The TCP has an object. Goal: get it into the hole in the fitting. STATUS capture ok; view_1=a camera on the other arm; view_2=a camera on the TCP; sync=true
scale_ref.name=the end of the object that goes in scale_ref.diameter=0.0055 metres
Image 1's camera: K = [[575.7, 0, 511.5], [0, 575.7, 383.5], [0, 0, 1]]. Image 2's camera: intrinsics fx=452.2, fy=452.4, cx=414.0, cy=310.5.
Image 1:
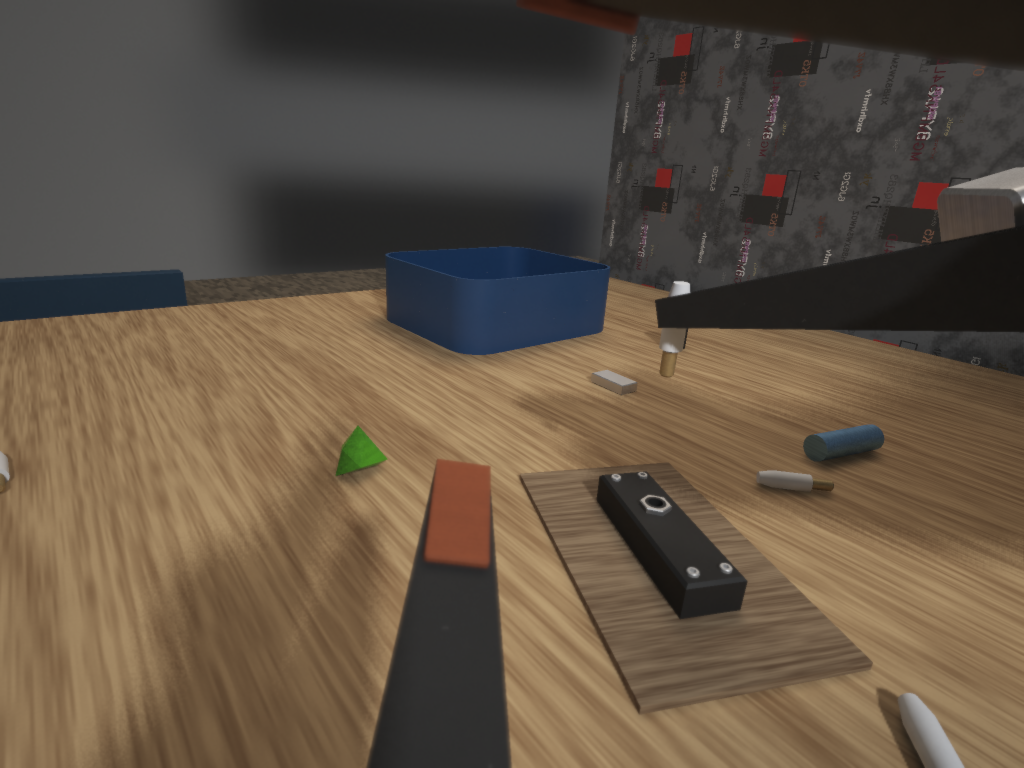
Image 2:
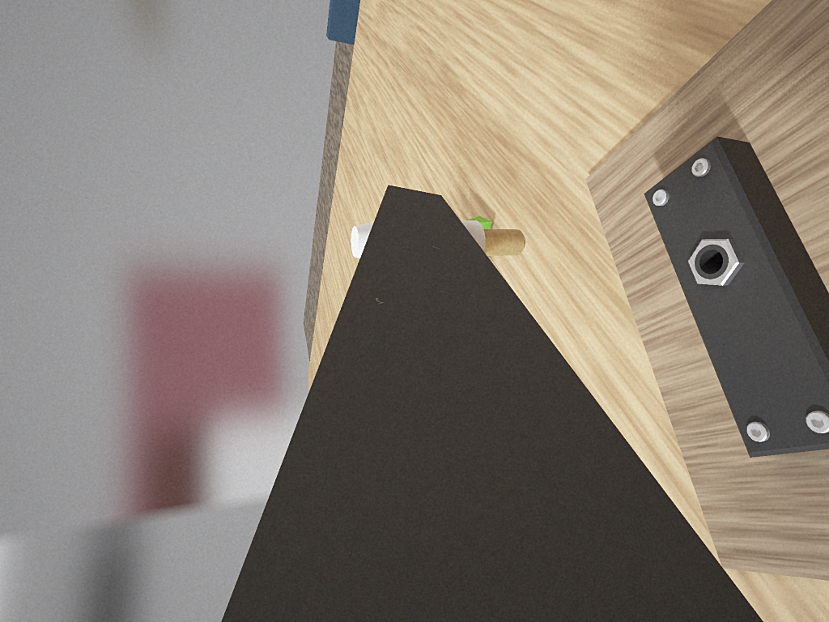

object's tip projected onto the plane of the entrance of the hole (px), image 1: [646, 497]
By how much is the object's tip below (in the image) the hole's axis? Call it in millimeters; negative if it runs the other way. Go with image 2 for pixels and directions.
-2.7
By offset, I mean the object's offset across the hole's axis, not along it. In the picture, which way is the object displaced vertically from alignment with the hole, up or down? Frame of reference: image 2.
Up
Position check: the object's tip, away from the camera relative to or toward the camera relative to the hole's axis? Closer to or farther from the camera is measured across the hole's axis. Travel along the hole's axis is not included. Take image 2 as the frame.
away
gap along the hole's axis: 54.1 mm
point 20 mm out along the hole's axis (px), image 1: [663, 459]
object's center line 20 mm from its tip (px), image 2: [434, 242]
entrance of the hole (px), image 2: [711, 261]
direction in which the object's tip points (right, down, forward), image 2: [0.93, -0.05, 0.37]
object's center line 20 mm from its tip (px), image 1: [674, 325]
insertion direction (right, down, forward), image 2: [0.93, -0.02, 0.37]
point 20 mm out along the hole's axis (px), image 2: [652, 259]
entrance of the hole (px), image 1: [655, 502]
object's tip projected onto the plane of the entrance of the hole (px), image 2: [697, 250]
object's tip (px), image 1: [666, 375]
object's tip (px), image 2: [519, 242]
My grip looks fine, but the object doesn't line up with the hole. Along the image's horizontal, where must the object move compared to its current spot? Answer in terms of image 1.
To the right of it.
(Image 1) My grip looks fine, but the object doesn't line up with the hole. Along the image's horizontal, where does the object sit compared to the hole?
To the left of it.
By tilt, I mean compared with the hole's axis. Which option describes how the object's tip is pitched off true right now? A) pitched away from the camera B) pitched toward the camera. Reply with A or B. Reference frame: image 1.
A
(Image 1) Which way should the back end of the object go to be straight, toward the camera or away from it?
Away from the camera, by 2°.
